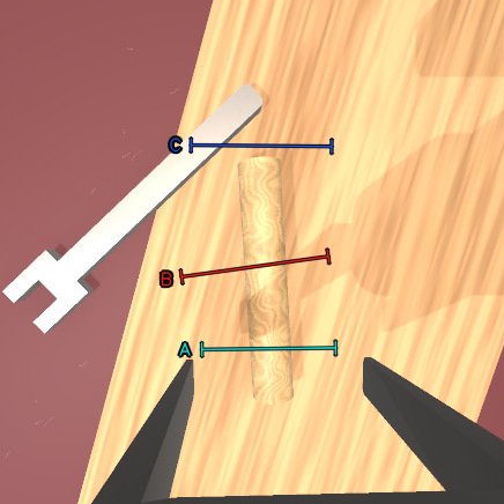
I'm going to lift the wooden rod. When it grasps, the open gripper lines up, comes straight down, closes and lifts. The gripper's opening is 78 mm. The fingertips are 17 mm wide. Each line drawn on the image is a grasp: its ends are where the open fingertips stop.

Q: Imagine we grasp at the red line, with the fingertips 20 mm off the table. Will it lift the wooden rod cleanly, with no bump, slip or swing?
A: No
